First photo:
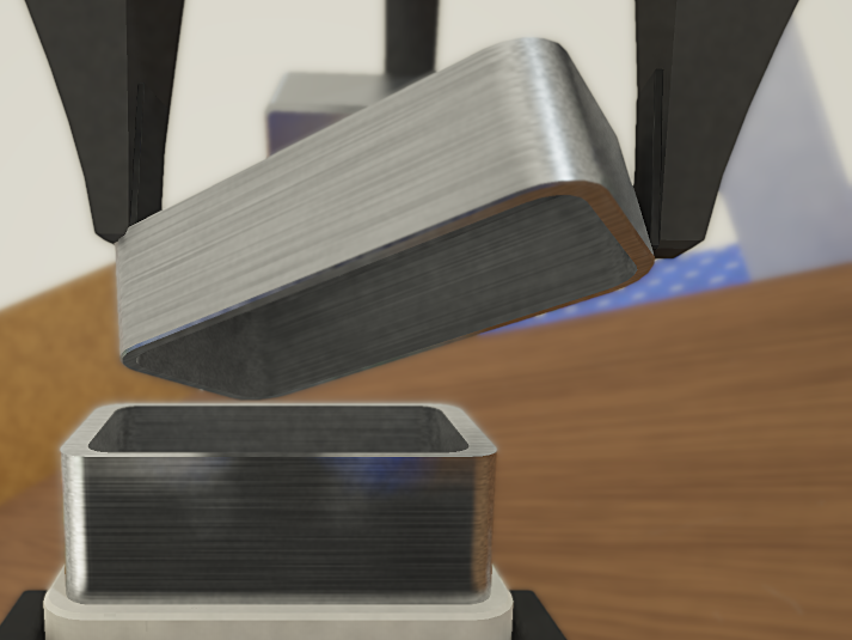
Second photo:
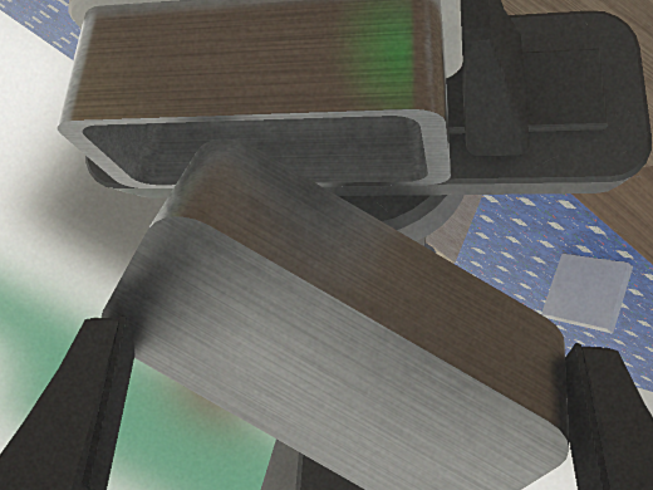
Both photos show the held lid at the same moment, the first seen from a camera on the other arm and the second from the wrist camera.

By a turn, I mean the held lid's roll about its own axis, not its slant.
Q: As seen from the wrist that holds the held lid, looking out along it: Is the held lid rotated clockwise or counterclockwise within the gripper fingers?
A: clockwise
